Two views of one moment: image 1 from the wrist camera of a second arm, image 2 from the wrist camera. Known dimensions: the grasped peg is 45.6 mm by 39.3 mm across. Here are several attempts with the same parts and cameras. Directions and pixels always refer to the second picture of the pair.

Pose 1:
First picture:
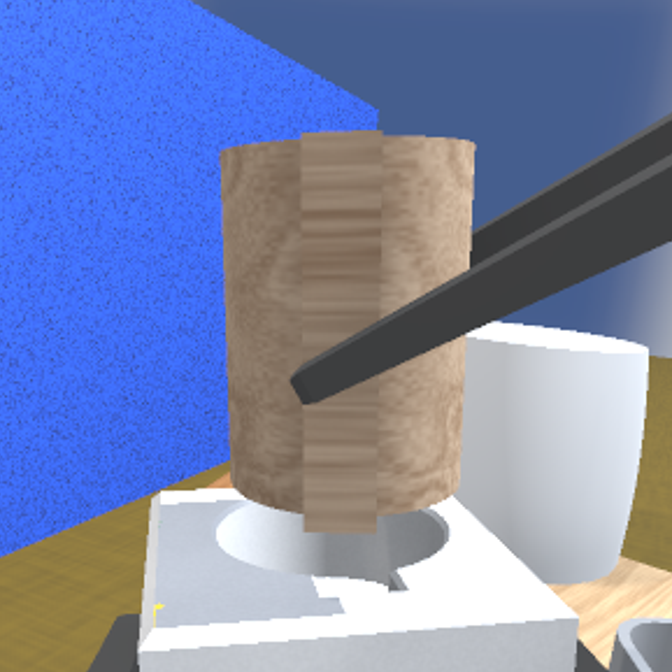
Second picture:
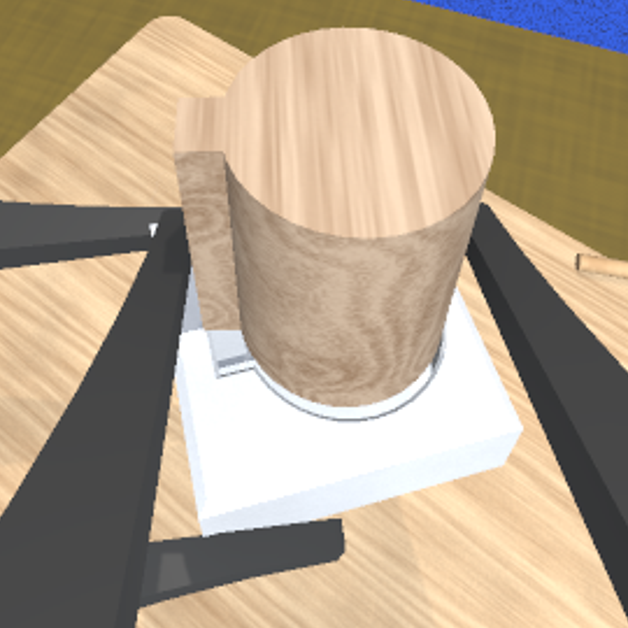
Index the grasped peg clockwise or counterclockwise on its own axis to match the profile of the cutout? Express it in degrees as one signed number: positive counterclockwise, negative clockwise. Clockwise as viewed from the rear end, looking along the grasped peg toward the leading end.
+13

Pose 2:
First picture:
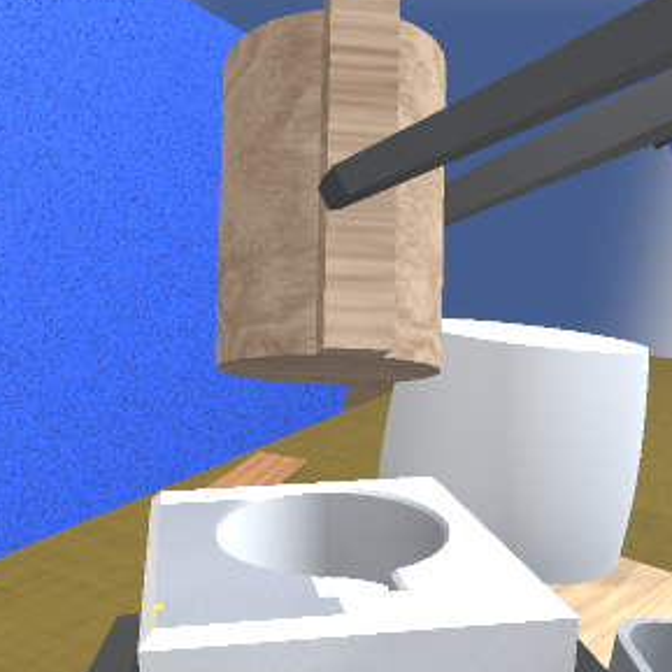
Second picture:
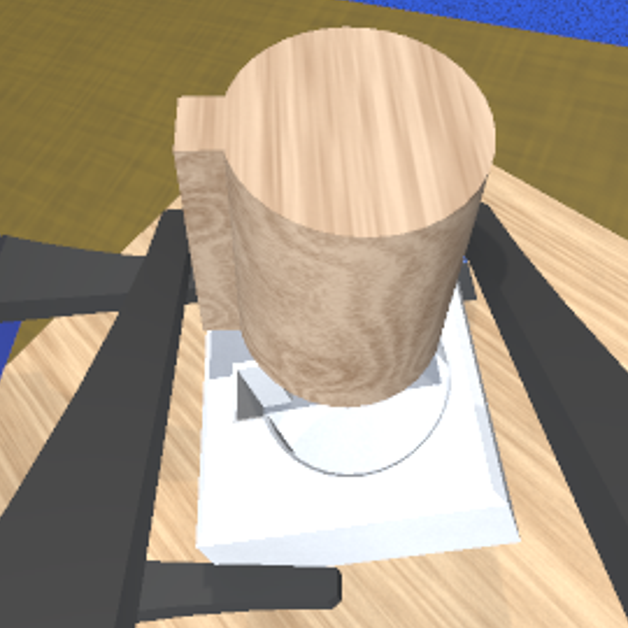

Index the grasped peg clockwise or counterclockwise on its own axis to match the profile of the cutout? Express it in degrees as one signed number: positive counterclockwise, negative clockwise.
+1

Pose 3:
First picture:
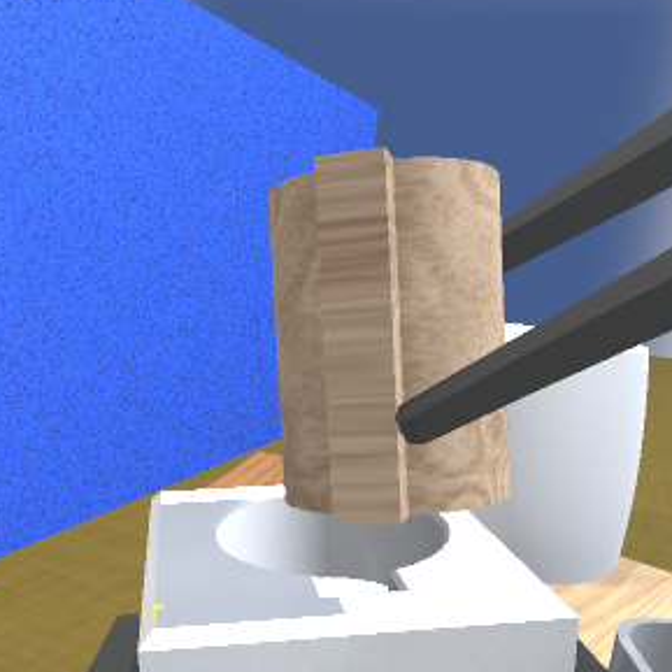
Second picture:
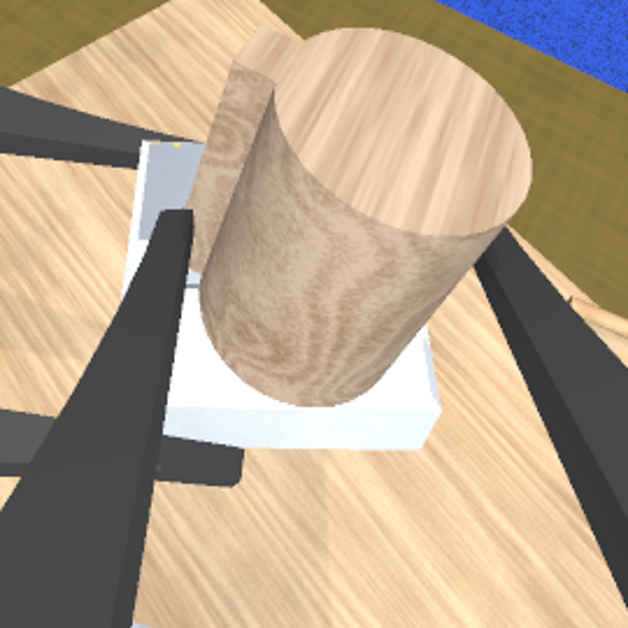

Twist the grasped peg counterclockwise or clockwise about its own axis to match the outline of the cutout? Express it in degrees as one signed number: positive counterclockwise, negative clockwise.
+25
